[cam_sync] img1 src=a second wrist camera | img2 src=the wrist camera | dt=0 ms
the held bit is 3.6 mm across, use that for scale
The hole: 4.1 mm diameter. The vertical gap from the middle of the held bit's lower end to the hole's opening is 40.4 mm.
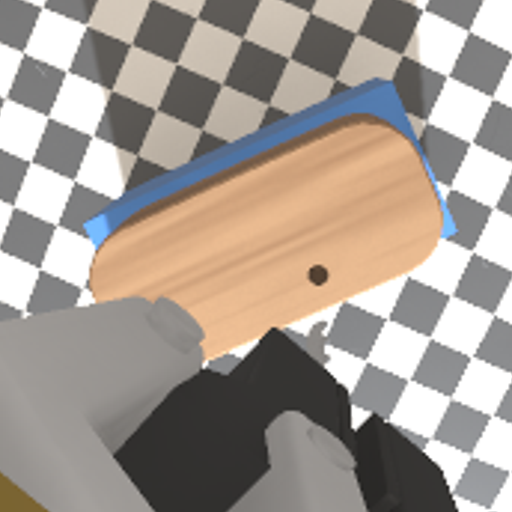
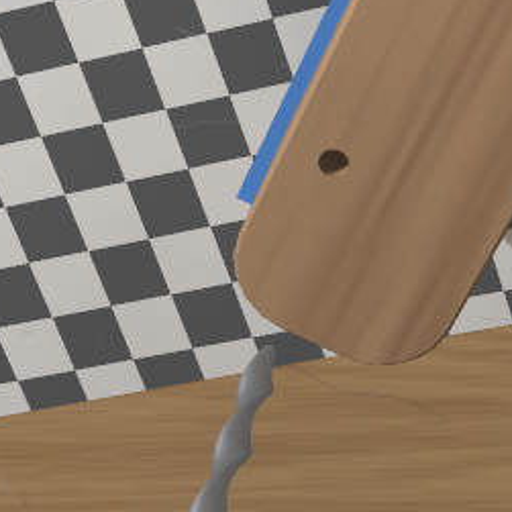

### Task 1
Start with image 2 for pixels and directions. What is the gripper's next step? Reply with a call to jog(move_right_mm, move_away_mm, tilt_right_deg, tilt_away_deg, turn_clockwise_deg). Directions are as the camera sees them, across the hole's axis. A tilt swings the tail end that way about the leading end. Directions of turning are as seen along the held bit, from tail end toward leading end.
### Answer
jog(-0.5, 0.2, 0, 0, 0)
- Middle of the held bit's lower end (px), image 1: [317, 328]
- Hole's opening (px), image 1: [318, 275]
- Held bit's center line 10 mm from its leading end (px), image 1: [318, 346]
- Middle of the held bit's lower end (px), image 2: [266, 358]
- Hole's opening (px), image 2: [333, 163]
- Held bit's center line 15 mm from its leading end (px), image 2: [229, 459]
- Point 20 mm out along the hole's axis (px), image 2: [302, 248]
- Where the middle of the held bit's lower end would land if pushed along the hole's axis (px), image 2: [337, 163]
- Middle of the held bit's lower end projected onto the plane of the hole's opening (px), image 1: [316, 273]
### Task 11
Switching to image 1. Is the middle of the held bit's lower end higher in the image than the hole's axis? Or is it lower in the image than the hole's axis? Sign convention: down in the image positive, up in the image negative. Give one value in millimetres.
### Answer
-0.3
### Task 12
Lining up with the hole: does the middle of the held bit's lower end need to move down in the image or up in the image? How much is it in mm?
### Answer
Down, 0.3 mm
